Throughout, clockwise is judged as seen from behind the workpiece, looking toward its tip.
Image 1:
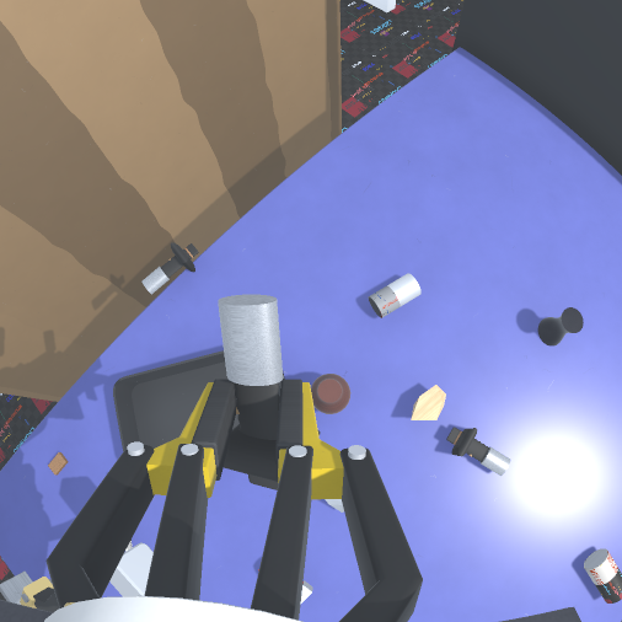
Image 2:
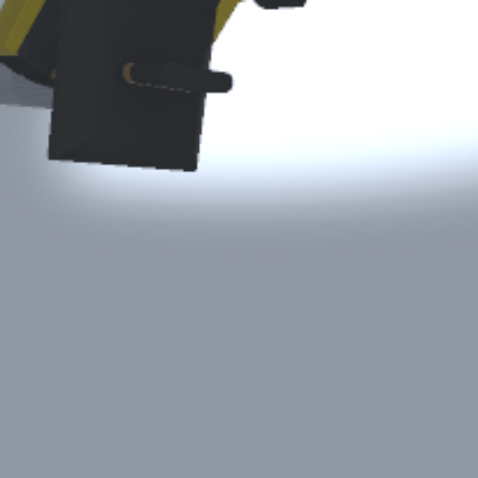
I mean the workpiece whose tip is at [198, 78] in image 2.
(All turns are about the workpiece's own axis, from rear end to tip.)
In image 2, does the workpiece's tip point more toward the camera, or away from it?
toward
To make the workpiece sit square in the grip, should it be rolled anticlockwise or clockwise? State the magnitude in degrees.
anticlockwise, 26 degrees
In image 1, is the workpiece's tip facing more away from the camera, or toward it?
away
